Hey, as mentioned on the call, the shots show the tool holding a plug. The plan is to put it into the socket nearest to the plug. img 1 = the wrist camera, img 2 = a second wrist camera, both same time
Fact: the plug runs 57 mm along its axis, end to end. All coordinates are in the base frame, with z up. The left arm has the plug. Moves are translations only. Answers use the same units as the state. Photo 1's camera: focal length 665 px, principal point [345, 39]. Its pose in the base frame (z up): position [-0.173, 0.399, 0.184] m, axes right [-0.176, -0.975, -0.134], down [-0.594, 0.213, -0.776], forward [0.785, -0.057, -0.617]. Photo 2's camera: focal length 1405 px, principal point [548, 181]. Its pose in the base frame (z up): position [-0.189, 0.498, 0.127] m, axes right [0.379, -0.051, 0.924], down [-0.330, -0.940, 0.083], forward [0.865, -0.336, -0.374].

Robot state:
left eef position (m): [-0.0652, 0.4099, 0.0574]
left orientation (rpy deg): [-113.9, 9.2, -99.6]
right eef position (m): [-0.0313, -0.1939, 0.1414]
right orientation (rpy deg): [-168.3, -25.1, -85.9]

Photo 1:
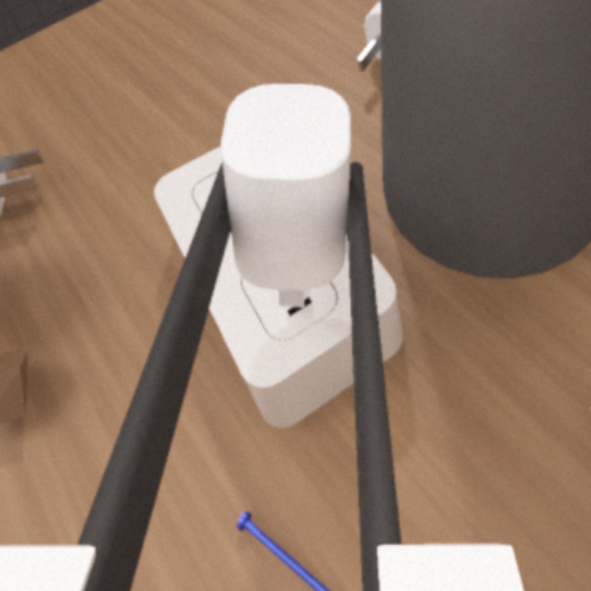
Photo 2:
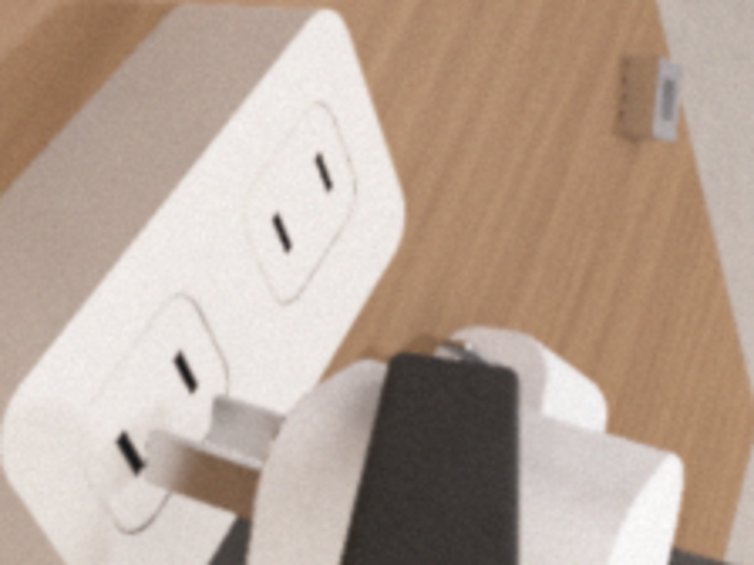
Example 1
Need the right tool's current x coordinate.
-0.0313 m

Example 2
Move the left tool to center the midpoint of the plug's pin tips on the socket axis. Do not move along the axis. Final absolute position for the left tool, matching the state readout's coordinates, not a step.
[-0.0641, 0.4117, 0.0574]

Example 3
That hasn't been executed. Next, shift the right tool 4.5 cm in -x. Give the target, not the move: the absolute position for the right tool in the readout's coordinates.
[-0.0763, -0.1939, 0.1414]
